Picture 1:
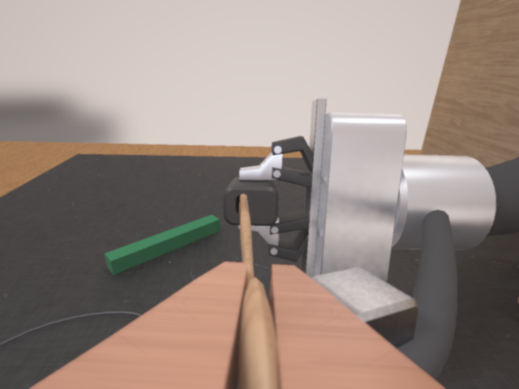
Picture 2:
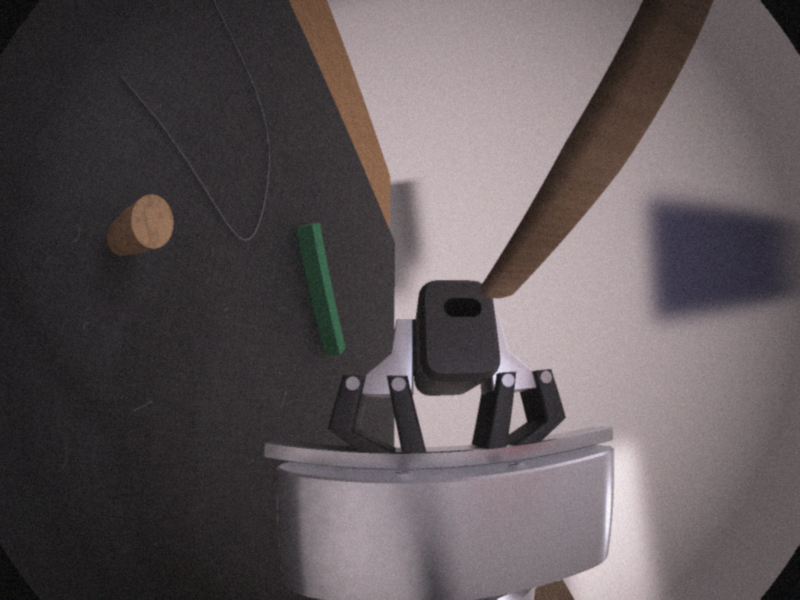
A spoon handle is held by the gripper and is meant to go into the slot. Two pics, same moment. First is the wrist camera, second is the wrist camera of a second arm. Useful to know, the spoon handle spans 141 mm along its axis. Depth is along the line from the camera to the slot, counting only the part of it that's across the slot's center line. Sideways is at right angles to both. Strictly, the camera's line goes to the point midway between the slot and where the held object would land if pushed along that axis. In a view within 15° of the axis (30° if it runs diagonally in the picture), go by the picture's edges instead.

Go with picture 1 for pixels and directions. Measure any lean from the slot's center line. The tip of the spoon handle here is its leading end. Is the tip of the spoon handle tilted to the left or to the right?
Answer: The tip is tilted to the left.
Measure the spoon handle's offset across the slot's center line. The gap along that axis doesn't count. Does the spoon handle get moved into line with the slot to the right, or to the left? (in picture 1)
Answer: left
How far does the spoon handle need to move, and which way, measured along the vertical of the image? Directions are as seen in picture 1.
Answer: 5.6 mm toward the bottom
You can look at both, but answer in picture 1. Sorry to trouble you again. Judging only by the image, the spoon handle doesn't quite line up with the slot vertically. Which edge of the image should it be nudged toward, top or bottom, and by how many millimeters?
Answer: Bottom, 5.6 mm
